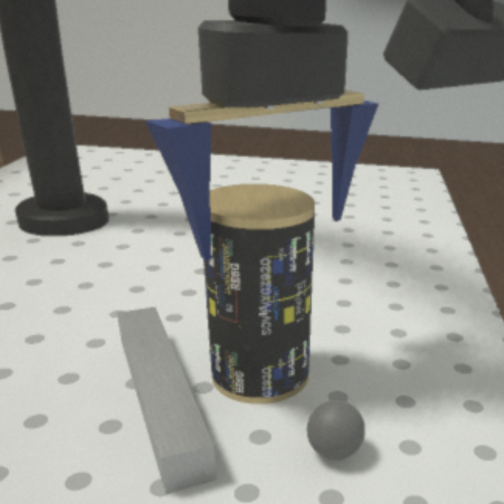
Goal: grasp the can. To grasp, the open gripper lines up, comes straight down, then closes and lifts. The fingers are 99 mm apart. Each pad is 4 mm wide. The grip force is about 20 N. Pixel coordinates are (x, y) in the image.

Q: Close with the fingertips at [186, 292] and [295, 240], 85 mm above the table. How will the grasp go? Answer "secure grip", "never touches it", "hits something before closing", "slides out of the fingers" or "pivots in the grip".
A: secure grip
